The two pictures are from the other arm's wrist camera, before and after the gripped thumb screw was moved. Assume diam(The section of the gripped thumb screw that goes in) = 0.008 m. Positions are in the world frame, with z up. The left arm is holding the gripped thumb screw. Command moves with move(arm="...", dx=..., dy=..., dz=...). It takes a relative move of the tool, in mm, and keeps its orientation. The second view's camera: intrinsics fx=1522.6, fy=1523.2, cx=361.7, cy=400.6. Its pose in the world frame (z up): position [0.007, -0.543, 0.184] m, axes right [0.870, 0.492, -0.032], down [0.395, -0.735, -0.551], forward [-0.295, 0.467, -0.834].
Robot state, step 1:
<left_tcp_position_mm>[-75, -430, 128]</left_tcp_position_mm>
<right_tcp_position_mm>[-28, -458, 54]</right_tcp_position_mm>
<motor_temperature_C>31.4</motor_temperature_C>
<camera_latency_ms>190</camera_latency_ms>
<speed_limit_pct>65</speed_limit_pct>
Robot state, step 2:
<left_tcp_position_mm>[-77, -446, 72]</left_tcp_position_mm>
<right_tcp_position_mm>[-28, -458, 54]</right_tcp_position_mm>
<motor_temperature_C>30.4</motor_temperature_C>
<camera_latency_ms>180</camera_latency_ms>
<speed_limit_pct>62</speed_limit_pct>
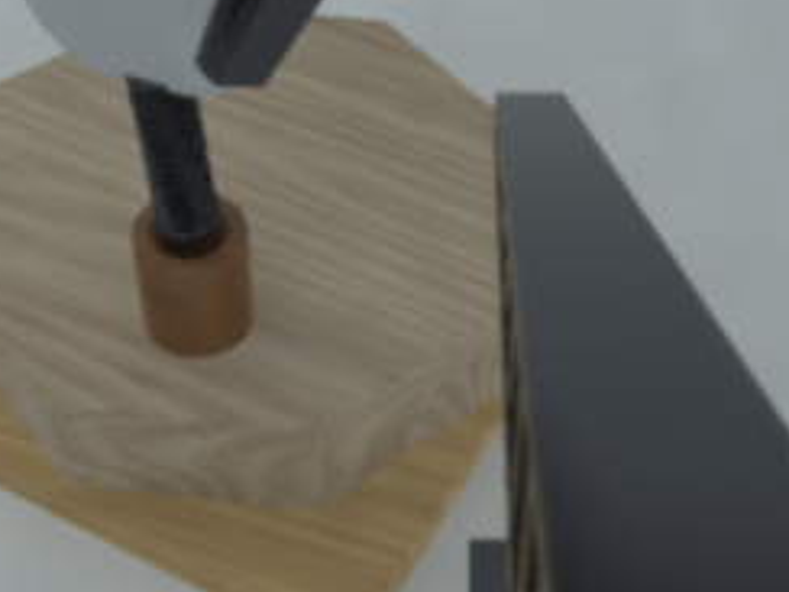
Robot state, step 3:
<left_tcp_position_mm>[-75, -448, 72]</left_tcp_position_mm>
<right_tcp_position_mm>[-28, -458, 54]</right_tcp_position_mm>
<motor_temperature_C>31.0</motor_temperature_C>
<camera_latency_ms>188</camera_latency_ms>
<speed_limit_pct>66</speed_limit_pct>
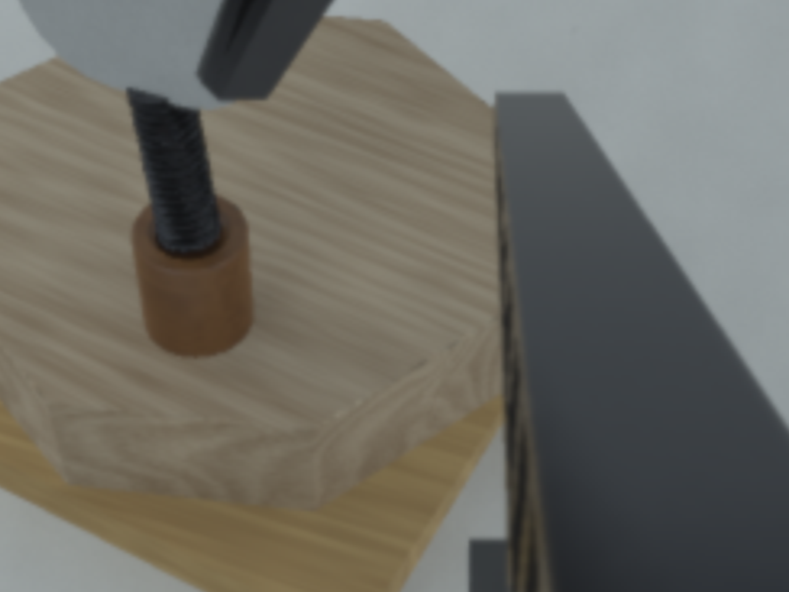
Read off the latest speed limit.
66%
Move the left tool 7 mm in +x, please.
move(arm="left", dx=7, dy=0, dz=0)
